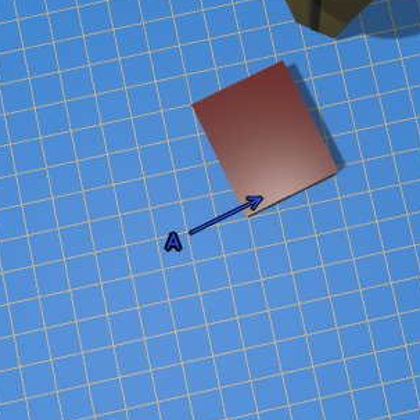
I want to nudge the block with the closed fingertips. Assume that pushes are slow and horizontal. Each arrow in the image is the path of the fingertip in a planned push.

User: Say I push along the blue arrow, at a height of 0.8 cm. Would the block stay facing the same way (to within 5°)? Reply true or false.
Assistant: false
